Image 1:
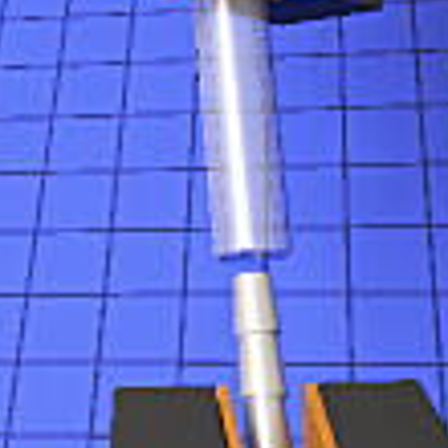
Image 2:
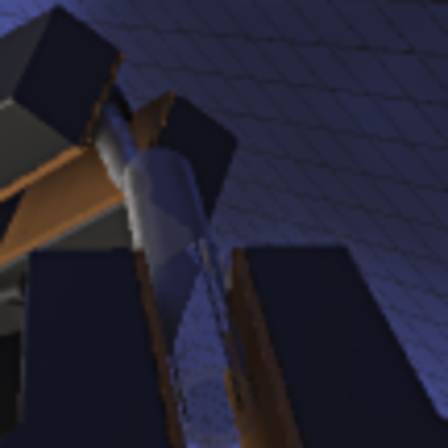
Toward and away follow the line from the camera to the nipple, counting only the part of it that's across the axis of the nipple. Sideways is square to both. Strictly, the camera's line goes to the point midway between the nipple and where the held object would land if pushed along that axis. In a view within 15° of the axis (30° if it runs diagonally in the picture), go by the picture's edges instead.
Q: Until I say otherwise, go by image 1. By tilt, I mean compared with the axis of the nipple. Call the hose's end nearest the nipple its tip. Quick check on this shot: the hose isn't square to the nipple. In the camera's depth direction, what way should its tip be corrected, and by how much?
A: Toward the camera, 7°
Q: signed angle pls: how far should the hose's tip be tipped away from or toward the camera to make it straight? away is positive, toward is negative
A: -7°
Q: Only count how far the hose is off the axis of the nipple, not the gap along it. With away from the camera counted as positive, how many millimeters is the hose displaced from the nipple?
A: 2.2 mm
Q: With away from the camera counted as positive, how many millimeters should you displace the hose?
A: -2.2 mm
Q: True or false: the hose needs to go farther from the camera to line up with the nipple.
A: False
